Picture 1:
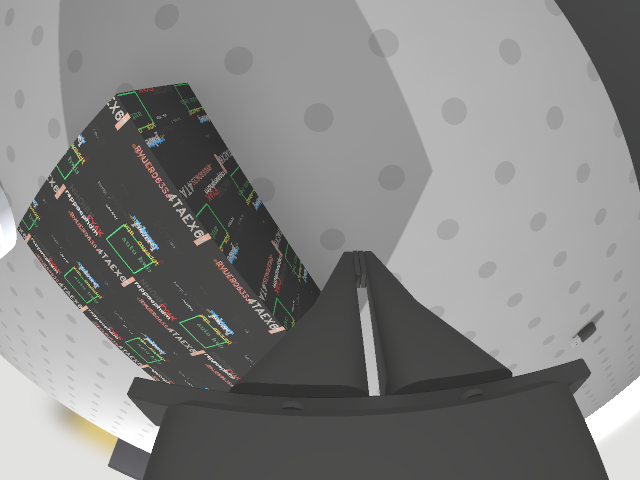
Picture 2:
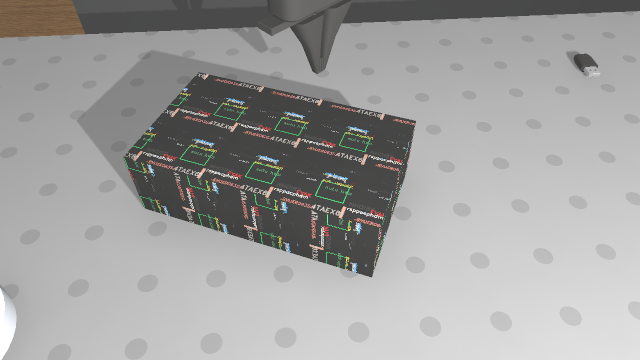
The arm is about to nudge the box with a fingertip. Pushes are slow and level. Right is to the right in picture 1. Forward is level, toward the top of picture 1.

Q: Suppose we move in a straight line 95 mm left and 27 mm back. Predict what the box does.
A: It slides, and turns counterclockwise by about 20° (seen from above).

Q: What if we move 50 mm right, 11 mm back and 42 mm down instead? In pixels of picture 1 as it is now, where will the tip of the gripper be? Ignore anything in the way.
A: [441, 231]

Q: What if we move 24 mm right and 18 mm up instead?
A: [430, 287]

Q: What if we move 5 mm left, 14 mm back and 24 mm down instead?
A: [340, 253]

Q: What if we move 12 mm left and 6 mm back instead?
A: [324, 270]
